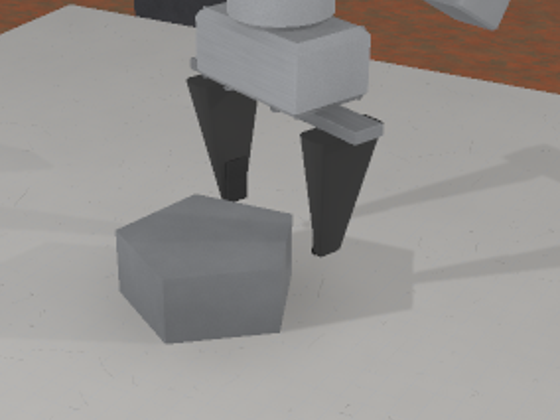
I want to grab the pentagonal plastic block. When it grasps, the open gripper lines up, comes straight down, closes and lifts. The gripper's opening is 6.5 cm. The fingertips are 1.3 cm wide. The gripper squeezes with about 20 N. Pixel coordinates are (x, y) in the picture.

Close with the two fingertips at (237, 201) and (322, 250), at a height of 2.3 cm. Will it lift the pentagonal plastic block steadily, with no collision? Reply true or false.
false
